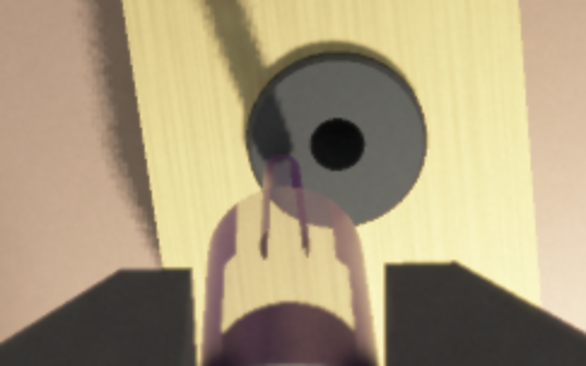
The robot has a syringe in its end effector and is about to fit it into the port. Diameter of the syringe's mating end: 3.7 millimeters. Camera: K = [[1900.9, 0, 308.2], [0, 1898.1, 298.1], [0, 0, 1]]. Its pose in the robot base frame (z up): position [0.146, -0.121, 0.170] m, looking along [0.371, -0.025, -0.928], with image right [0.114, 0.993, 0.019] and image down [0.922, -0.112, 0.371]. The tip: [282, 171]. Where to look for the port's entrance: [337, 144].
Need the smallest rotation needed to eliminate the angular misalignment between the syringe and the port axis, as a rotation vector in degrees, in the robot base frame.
[0, 0, 0]

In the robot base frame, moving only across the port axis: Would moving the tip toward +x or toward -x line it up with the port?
-x

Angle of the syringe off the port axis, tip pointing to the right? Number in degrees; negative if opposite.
0

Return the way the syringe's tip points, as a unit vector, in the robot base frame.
[0.00, -0.01, -1.00]

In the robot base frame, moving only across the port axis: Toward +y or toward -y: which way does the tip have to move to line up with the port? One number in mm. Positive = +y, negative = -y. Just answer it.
+4.7

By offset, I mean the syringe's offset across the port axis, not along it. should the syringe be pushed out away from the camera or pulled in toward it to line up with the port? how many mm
pulled in toward the camera, 1.5 mm

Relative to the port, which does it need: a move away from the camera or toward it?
toward
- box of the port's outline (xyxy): [309, 118, 364, 170]
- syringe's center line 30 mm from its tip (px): [287, 309]
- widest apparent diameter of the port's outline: 55 px
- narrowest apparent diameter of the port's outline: 52 px
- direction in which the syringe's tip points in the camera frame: [-0.02, -0.37, 0.93]
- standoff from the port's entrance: 1.6 mm
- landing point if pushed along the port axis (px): [282, 165]
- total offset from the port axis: 4.8 mm
